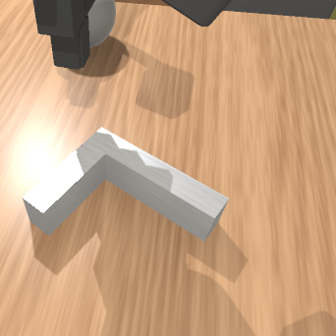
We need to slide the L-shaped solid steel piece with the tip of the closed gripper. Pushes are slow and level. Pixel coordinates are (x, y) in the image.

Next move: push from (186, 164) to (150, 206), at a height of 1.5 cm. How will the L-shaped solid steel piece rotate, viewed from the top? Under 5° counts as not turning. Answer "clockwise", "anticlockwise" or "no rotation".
clockwise
